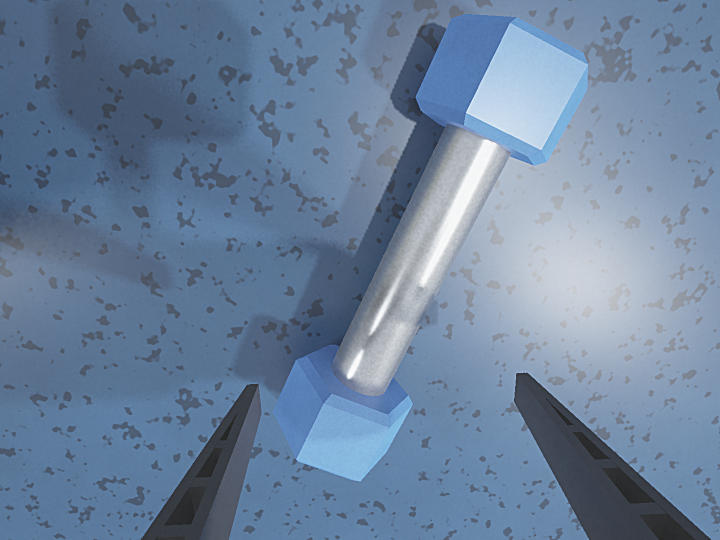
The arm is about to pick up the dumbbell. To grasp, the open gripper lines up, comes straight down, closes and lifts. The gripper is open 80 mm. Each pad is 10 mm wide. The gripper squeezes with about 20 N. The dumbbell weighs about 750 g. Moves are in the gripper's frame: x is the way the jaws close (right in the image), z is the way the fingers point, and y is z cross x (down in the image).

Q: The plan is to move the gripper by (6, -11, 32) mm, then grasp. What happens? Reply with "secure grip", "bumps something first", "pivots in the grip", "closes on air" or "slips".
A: slips

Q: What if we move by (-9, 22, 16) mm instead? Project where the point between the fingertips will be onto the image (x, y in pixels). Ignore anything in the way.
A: (361, 421)

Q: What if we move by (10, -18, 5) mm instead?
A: (419, 331)

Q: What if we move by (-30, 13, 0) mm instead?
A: (296, 430)

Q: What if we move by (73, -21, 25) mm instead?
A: (587, 293)

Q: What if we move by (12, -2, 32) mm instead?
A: (412, 339)

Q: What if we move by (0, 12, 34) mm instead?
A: (381, 369)
